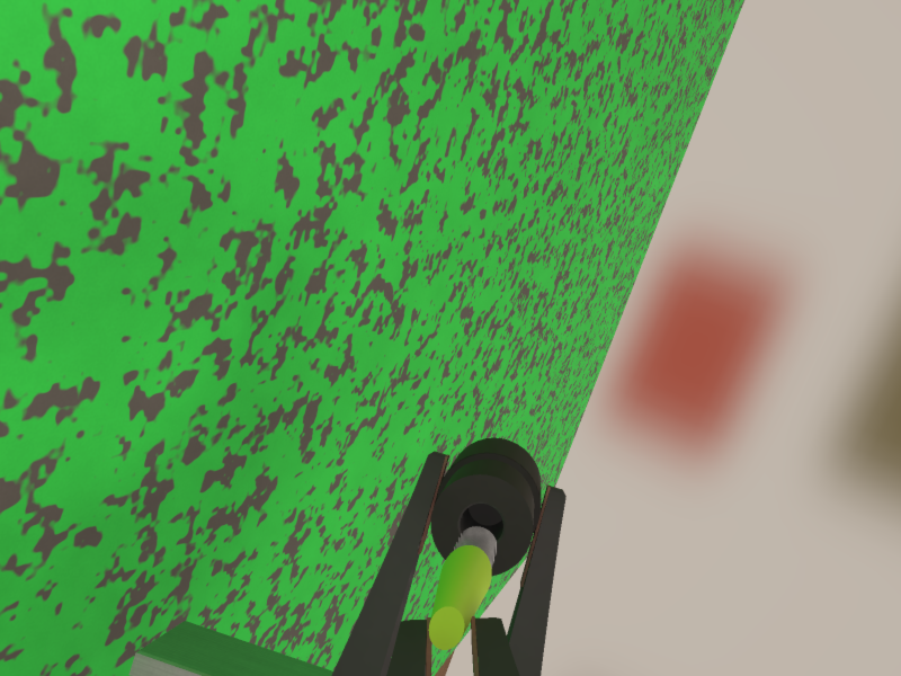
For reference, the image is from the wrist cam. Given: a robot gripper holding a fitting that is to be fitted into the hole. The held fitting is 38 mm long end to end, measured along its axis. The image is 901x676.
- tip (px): [477, 545]
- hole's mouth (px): [481, 525]
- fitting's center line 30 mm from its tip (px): [454, 607]
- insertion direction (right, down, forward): [0.13, -0.01, 0.99]
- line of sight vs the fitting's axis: 19°
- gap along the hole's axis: 7 mm
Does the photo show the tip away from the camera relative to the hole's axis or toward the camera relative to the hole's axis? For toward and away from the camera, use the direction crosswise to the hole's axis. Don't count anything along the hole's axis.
away
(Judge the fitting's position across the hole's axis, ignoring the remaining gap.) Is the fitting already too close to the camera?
No
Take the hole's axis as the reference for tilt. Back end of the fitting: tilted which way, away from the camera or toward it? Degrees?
Away from the camera, 2°
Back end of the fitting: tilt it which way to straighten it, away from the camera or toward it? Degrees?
Toward the camera, 2°
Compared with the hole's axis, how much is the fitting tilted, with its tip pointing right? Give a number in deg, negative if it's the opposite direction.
1
